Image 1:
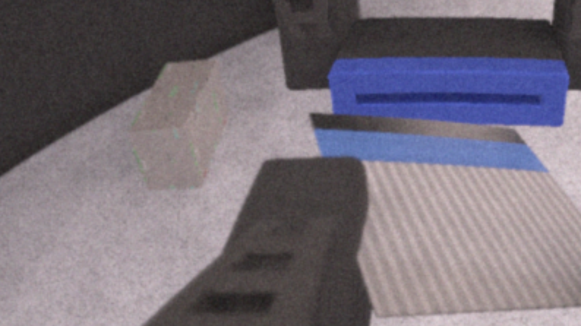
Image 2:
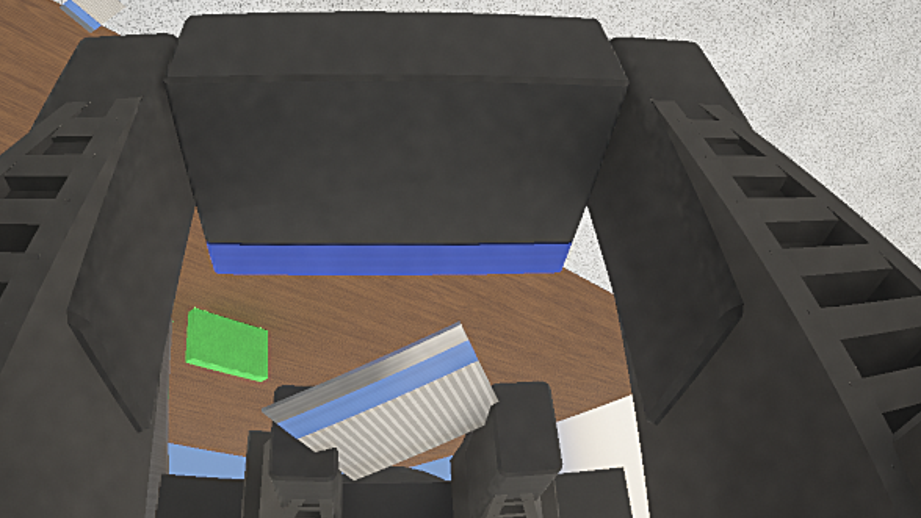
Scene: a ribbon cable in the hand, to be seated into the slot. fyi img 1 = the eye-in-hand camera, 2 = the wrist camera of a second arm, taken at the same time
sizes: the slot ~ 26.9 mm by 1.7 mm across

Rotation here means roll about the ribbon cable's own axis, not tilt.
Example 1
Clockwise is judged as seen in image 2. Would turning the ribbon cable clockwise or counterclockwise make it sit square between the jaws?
Clockwise
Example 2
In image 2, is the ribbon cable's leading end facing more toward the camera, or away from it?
Toward
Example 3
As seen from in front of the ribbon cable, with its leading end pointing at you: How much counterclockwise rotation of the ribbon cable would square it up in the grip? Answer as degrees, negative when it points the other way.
-16.6
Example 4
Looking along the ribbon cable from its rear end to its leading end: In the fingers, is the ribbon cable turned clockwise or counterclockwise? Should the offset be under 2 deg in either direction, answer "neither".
Clockwise
